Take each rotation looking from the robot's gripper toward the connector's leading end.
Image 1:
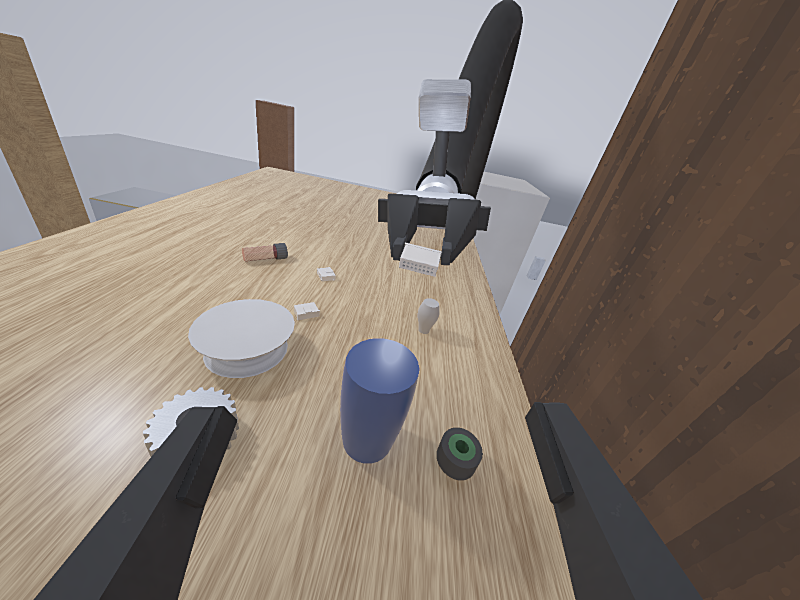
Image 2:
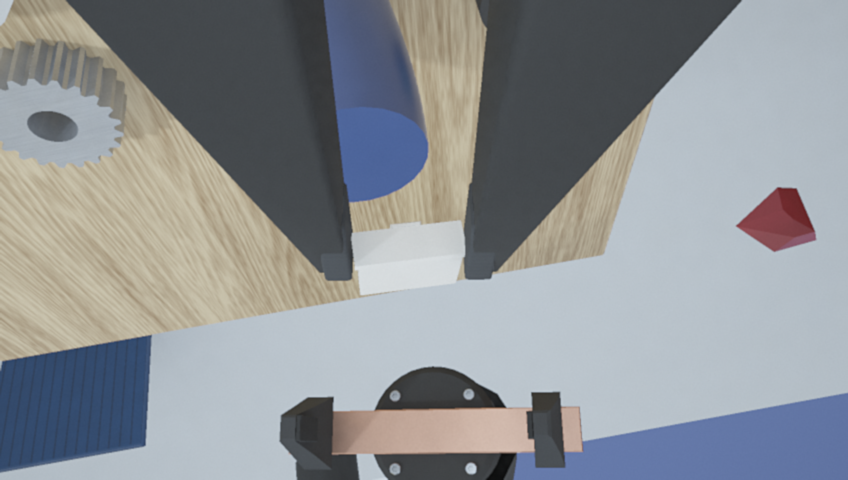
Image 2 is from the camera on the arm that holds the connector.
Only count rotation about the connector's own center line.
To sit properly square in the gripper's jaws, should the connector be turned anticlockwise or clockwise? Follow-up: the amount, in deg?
clockwise, 8°
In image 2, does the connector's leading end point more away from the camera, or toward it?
away
